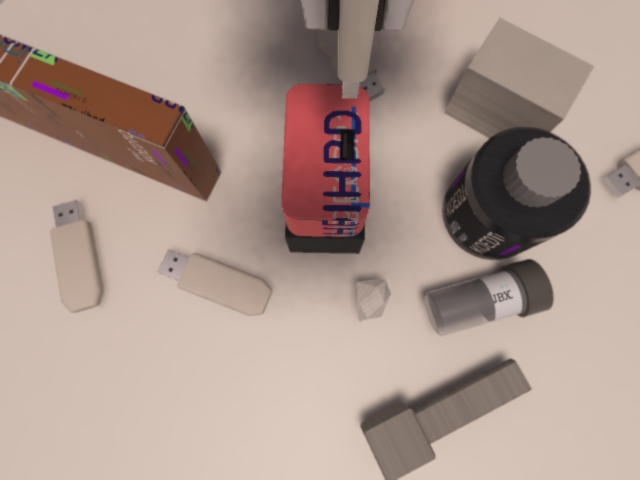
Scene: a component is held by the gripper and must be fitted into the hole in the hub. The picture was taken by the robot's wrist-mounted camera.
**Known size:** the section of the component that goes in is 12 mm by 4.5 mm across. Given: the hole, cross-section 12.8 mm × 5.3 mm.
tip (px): (349, 80)
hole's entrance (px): (347, 144)
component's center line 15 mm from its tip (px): (353, 44)
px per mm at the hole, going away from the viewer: 2.4
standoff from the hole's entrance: 43.0 mm
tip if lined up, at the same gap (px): (355, 77)
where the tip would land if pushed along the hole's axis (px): (342, 147)
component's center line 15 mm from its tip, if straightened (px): (353, 45)
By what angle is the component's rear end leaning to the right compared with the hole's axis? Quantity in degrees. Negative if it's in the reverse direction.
0
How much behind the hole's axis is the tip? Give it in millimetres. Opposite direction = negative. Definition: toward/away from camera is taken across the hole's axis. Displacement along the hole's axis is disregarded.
-1.2
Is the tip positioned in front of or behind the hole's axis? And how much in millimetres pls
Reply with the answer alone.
1.2 mm in front
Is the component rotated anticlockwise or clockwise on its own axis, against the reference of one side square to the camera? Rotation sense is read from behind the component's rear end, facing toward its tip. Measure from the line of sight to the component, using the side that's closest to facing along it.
anticlockwise
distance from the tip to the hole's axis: 2.0 mm
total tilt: 1 degree
